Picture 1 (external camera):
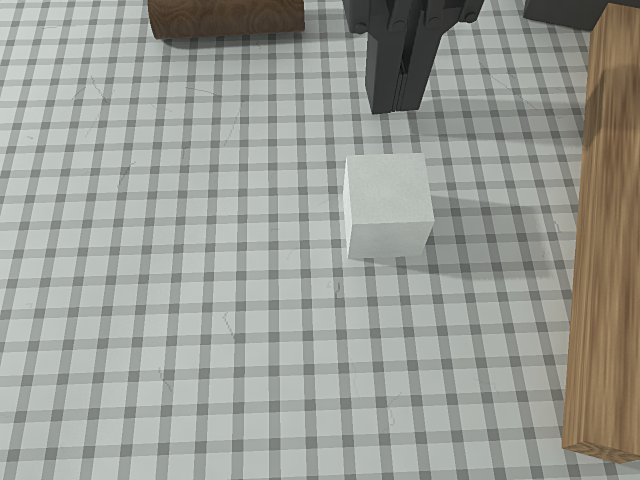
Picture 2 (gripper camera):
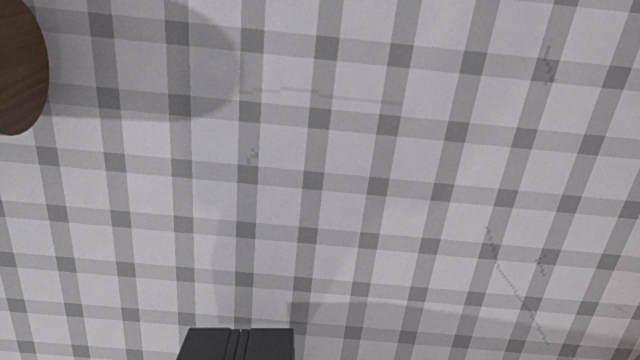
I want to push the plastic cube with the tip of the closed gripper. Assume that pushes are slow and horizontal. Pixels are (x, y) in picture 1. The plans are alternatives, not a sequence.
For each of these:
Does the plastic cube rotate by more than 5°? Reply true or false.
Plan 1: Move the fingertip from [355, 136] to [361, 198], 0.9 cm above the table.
true
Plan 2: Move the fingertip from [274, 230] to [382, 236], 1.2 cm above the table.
true
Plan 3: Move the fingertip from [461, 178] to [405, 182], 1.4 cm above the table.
true
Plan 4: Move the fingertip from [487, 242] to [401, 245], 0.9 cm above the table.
true
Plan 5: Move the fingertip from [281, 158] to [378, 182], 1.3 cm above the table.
true
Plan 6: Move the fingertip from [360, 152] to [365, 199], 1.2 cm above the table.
true
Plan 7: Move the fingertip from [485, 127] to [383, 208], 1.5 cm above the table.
true
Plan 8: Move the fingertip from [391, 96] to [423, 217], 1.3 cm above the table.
true
